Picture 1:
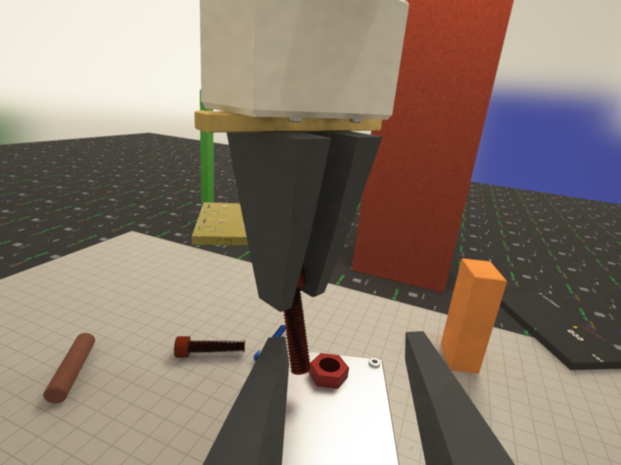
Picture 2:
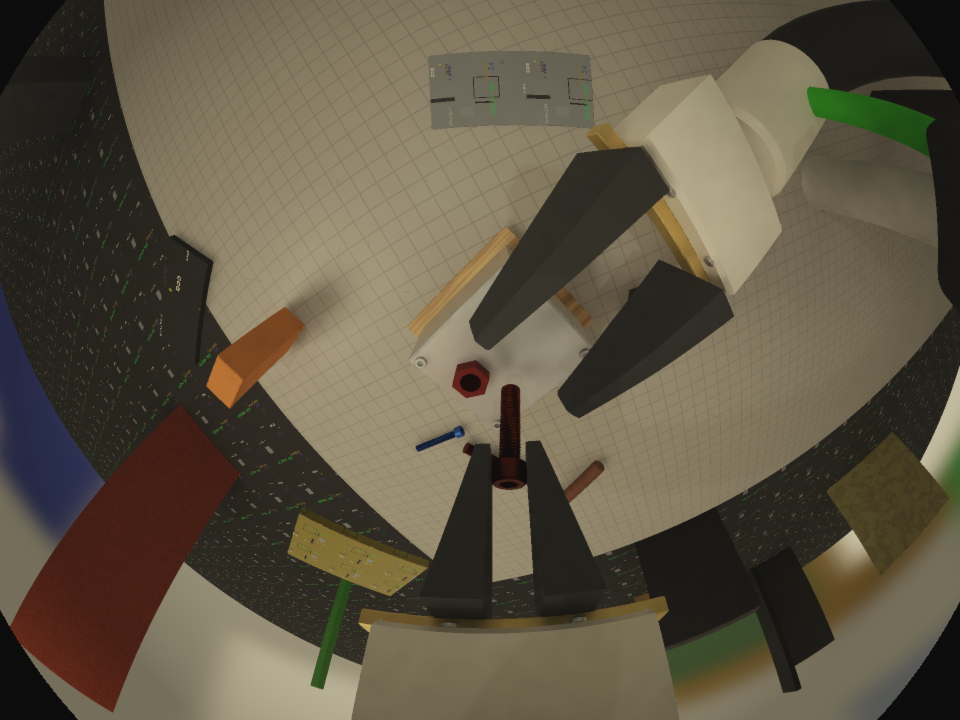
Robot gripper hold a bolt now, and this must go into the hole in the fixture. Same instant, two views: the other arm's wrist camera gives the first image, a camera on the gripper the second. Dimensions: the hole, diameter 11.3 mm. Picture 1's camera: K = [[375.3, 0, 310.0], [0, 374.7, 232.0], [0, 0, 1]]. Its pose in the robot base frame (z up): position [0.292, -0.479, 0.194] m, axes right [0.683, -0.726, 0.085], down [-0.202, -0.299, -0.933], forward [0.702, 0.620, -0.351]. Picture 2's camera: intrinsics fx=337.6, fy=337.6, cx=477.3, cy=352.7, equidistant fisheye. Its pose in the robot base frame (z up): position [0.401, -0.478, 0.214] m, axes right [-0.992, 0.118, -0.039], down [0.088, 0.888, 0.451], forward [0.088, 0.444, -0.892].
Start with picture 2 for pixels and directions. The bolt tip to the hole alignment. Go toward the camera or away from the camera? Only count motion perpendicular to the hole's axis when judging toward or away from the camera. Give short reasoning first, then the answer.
Picture 2: tip at [510, 389], hole at [470, 383]
Picture 1: tip at [301, 370], hole at [329, 364]
Let g be the gap along the axis, d the offset away from picture 2's camera, and s the offset to the right in picture 2
s ≈ 20.8 mm
In picture 2 it looks 1.0 mm out along the axis: 0.53 g + 0.84 d - 0.09 s = 1.0
In picture 1 it looks -4.7 mm out along the axis: 0.77 g + 0.43 d - 0.47 s = -4.7
Solving: g = 7.2 mm, d = -1.1 mm
=> Away
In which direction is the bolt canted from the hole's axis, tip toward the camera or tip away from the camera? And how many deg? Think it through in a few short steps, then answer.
If it were straight, the bolt would be seen about 33° from end-on
It's seen about 54° from end-on
Its rear end leans 54 - 33 = 21° away from the camera, so its tip points toward the camera
=> Toward, 21°
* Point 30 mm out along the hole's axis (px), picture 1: [335, 315]
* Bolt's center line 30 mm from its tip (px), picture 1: [293, 309]
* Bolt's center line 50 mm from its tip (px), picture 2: [509, 482]
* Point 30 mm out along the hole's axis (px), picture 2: [466, 417]
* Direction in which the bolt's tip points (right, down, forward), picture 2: [0.07, -0.74, 0.67]
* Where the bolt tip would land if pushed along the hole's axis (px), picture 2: [510, 381]
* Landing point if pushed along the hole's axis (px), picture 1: [299, 382]
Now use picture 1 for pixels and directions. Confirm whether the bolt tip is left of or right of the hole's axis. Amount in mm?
Left, 13.8 mm
